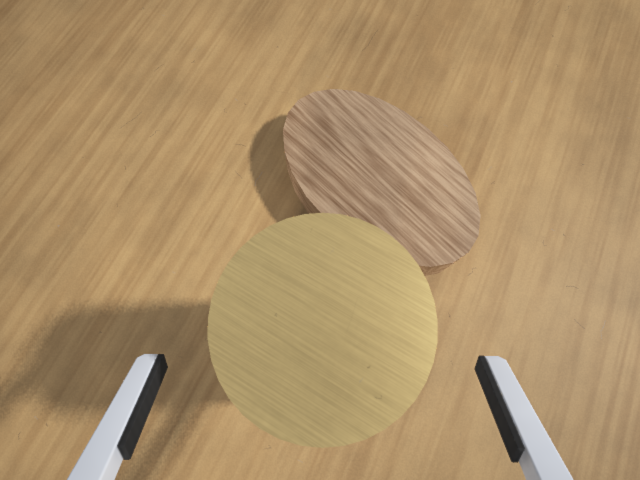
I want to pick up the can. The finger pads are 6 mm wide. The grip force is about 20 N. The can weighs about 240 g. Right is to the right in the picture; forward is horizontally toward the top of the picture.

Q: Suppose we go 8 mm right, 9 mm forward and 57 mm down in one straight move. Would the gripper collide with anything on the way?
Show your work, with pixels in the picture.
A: Path of the gripper's tip: [321, 360] to [339, 340]
Height above the table: 110 mm to 53 mm
Nothing is in the way.
Answer: No.
